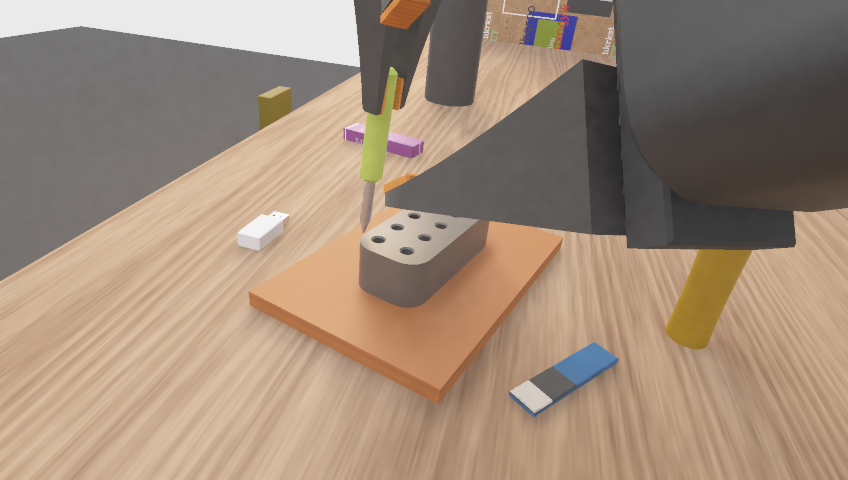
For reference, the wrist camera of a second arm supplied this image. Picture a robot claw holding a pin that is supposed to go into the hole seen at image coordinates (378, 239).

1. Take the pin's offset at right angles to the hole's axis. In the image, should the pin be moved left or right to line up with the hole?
Right
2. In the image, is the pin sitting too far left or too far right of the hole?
Left
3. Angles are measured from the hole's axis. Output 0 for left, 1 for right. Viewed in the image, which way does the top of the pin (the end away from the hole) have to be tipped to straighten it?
0
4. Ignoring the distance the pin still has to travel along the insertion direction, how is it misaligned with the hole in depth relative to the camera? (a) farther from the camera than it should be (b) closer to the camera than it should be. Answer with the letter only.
a
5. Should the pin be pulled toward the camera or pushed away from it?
pulled
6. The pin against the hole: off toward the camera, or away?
away
